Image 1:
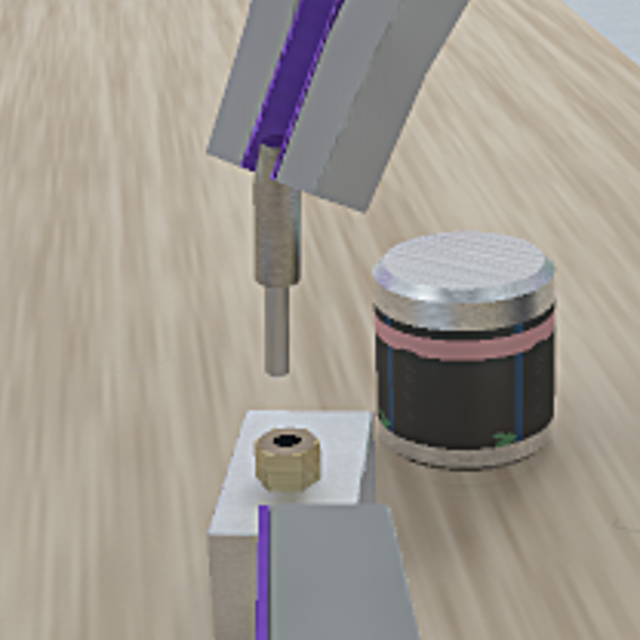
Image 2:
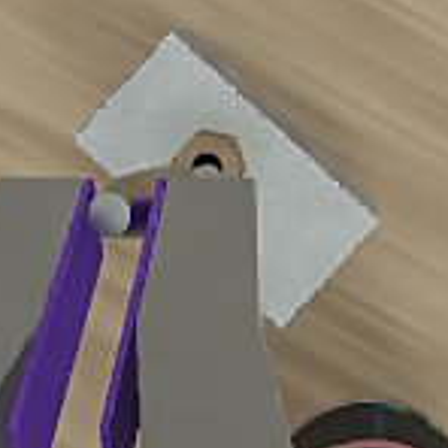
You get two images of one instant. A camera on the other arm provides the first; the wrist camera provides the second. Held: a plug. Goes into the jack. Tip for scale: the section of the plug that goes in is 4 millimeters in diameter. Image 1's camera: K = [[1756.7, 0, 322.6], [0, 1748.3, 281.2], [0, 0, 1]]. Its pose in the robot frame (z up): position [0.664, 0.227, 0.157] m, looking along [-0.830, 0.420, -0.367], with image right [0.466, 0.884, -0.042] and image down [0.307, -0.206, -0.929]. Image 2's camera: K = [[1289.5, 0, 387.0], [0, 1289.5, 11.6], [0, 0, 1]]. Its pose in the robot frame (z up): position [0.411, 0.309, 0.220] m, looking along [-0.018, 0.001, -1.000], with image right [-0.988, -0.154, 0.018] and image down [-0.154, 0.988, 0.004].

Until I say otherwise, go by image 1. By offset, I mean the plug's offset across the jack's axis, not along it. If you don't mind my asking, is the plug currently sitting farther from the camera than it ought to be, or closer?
farther

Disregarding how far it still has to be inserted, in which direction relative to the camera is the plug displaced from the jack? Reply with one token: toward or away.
away

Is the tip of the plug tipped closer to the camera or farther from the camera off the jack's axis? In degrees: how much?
Farther, 8.0°

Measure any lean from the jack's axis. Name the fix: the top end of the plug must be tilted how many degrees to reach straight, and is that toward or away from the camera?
8.0 degrees away from the camera
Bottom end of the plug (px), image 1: (277, 373)
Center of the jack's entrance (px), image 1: (286, 441)
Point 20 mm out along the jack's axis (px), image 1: (280, 328)
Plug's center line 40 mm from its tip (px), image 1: (277, 149)
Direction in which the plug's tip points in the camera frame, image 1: [-0.01, 0.87, 0.49]
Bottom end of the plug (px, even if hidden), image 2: (209, 178)
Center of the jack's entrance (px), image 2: (206, 168)
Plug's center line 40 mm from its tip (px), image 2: (113, 213)
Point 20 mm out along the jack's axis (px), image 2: (188, 187)
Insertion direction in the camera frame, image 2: [-0.02, 0.00, 1.00]
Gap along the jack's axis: 11.6 mm
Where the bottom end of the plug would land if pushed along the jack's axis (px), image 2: (218, 168)
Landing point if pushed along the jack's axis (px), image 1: (280, 437)

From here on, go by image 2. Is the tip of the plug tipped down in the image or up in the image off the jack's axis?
Down

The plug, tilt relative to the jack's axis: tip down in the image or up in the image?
Down
